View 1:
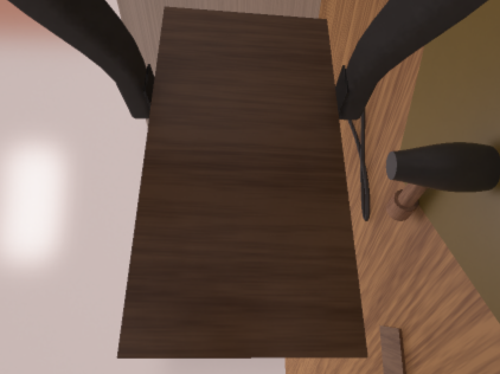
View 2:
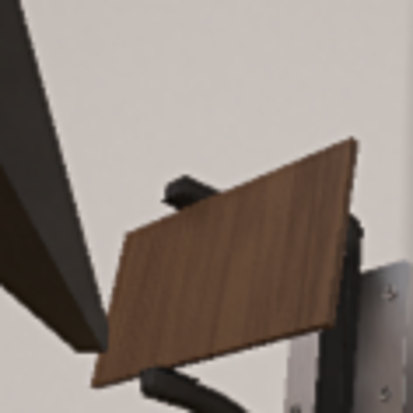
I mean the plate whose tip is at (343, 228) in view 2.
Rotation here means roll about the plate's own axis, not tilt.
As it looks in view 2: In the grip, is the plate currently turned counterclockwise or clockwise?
Clockwise

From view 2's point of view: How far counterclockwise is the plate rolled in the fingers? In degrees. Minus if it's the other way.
-5

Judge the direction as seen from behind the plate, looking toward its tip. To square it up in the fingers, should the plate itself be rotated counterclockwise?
No
